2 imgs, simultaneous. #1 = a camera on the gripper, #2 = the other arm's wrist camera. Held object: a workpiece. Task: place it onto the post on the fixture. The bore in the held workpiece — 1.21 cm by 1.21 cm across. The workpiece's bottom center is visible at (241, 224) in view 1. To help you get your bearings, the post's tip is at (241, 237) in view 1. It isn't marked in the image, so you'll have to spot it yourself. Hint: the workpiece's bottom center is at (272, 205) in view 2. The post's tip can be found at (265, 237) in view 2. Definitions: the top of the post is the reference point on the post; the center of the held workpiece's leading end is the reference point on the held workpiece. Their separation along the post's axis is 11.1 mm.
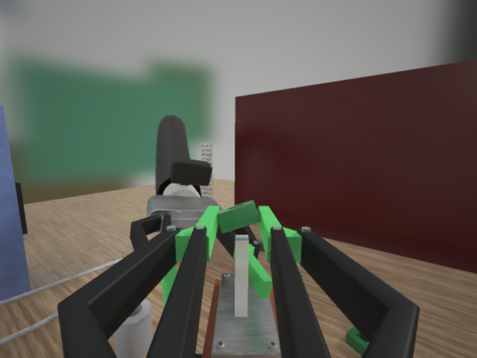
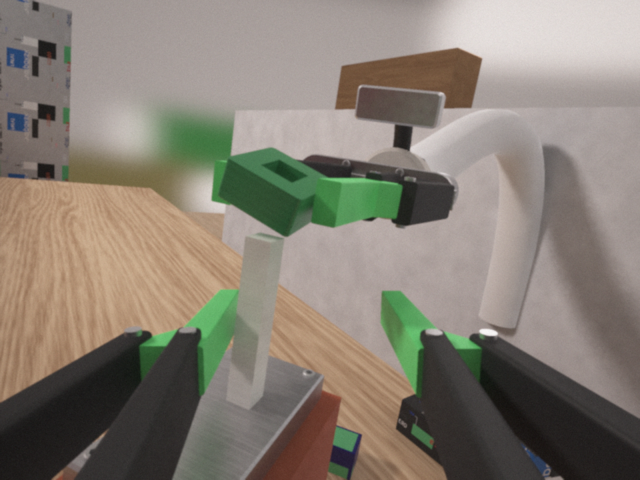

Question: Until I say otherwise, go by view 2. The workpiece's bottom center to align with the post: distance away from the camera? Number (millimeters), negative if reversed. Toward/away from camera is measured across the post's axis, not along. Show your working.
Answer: View 2: bottom at (272, 205), post at (265, 237)
View 1: bottom at (241, 224), post at (241, 237)
Let g be the gap along the axis, d the offset away from view 2's camera, and s the offset to the right in view 2
s ≈ 1.0 mm
In view 2 it looks 11.0 mm out along the axis: 0.98 g + 0.22 d = 11.0
In view 1 it looks 9.6 mm out along the axis: 0.91 g - 0.36 d - 0.19 s = 9.6
Solving: g = 11.1 mm, d = 0.8 mm
Answer: -0.8
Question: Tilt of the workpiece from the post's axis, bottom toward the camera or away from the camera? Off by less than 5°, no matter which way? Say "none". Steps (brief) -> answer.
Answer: If it were straight, the workpiece would be seen about 82° from end-on
It's seen about 64° from end-on
Its top leans 82 - 64 = 18° toward the camera, so its bottom points away from the camera
Answer: Away
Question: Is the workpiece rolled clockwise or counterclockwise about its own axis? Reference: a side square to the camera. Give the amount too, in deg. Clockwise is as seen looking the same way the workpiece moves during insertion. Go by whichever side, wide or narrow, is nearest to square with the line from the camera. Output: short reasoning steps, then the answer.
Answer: Across its bottom, its midline runs from (240, 186) to (306, 225)
Square to the camera, that would run from (233, 191) to (310, 219)
So it's rolled about 23° clockwise
Answer: 23° clockwise
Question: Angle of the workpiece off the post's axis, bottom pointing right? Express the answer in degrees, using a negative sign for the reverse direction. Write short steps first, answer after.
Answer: Bottom at (272, 205)
10 mm back along its center line: (281, 180)
If it were straight, that would be at (276, 176)
The difference has a component of 5.9 px right
At about 2.98 px/mm, that's 5.9 / 2.98 = 2.0 mm
Its top leans asin(2.0 / 10) = 12° that way, so its bottom points left
Answer: -12
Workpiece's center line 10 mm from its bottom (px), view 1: (237, 211)
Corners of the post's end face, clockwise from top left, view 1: (235, 234), (248, 234), (248, 240), (235, 240)
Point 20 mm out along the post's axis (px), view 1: (242, 212)
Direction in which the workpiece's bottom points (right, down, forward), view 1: [0.31, 0.95, -0.04]
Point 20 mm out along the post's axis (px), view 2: (272, 179)
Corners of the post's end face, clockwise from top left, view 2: (245, 236), (260, 232), (284, 238), (271, 242)
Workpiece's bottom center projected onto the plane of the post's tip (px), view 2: (268, 237)
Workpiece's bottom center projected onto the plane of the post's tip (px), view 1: (241, 238)
